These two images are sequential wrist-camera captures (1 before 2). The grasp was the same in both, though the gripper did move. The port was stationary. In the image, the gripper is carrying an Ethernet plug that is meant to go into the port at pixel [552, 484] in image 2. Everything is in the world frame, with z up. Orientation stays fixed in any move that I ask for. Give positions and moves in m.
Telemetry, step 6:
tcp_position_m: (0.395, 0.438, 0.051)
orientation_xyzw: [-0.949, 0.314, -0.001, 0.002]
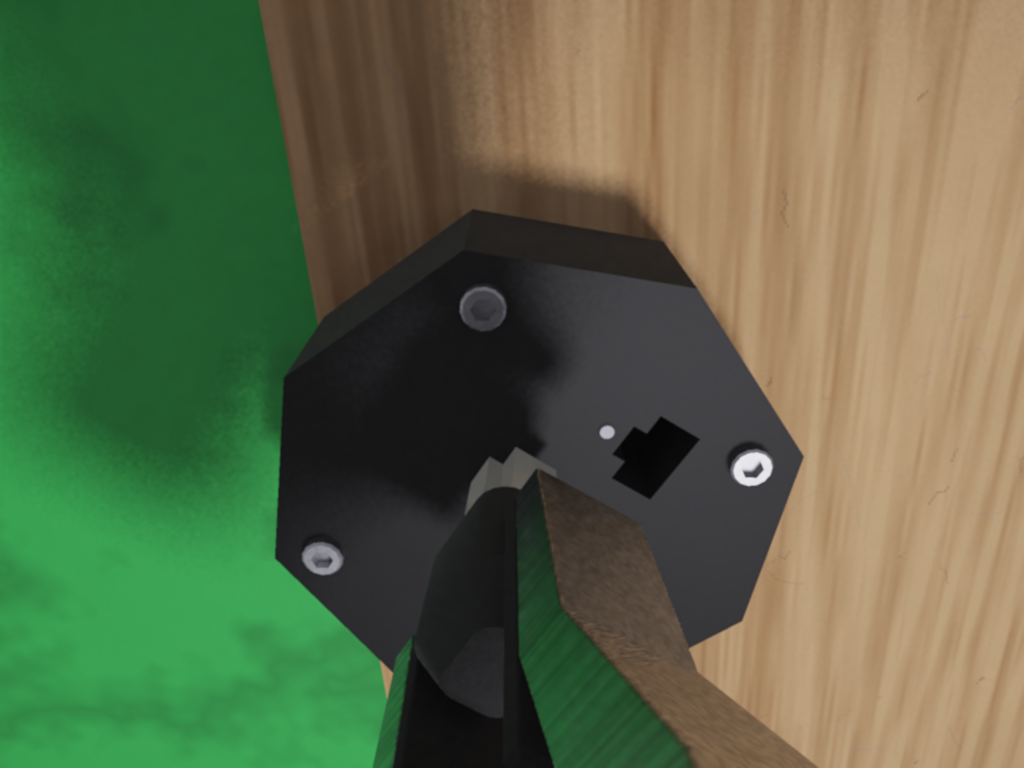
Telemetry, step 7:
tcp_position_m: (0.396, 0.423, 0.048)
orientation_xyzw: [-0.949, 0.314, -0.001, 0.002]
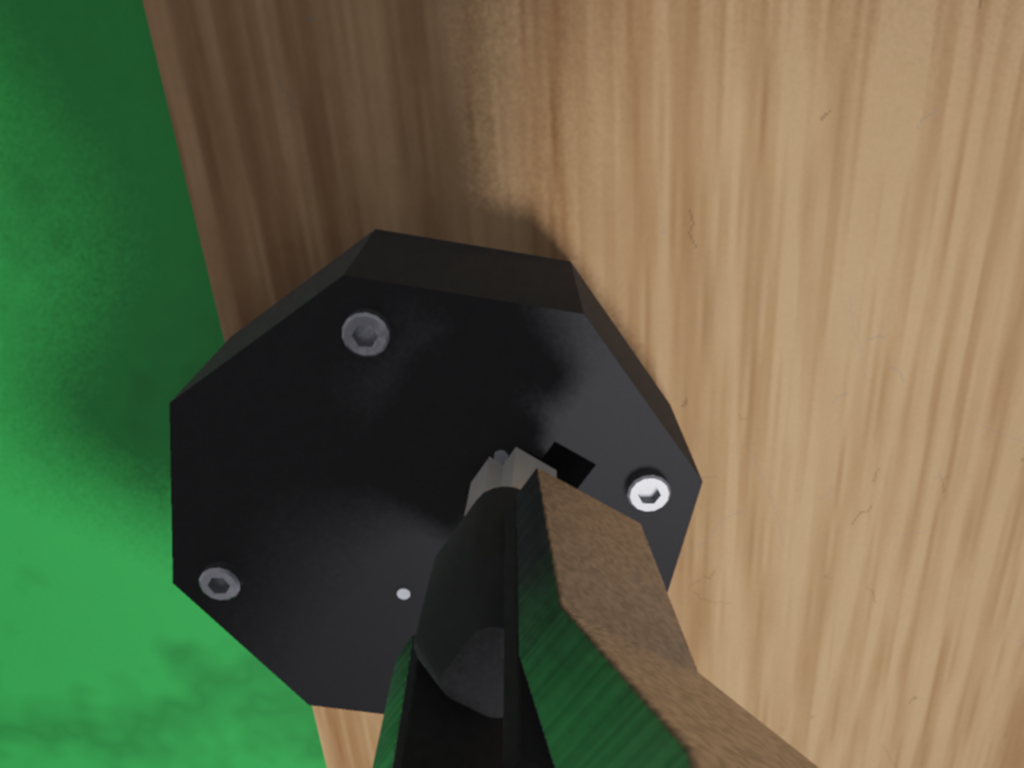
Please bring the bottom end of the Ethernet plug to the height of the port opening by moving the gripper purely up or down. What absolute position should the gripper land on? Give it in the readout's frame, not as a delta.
(0.396, 0.423, 0.047)
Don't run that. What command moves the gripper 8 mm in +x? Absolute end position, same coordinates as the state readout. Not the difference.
(0.404, 0.423, 0.048)
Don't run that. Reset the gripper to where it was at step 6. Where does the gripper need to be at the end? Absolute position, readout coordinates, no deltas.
(0.395, 0.438, 0.051)
